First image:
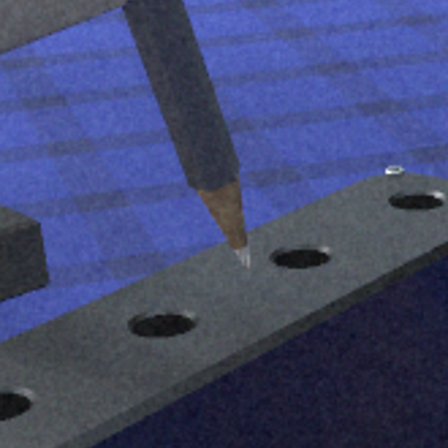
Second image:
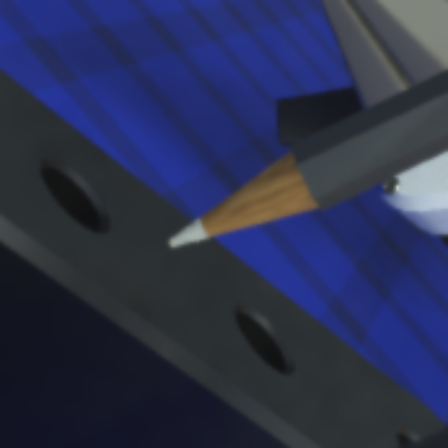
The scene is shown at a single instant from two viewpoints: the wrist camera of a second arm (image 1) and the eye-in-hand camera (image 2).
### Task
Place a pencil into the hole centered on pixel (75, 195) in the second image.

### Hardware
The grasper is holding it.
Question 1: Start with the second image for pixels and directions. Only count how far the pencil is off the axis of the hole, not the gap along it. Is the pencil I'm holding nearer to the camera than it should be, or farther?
It's farther than it should be.
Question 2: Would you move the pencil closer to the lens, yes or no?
Yes
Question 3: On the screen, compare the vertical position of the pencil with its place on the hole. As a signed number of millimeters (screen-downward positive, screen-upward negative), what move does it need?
-12 mm
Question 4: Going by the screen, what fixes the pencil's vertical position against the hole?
Bring it higher
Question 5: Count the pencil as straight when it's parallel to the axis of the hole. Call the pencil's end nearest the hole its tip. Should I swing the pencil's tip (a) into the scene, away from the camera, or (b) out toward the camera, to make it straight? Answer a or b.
a
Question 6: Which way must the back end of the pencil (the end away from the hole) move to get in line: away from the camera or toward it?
Toward it
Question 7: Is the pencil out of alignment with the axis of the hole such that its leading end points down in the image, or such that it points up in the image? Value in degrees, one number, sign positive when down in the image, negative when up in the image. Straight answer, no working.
-15
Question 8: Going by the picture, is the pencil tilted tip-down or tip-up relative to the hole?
tip-up
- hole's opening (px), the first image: [301, 256]
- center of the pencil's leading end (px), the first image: [247, 266]
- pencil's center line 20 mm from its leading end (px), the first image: [213, 171]
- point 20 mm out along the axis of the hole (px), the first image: [294, 151]
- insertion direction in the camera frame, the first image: [0.00, 0.88, 0.48]
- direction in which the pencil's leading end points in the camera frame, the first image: [0.17, 0.73, 0.66]
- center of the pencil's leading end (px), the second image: [170, 243]
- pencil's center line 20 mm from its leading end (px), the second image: [313, 174]
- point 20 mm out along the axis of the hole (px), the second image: [196, 91]
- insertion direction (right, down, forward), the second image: [-0.75, 0.64, 0.15]
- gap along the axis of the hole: 3 mm
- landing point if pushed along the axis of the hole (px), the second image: [155, 257]
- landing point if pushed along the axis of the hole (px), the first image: [248, 280]
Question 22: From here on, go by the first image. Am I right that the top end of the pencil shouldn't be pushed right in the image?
No
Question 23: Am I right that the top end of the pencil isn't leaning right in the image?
Yes
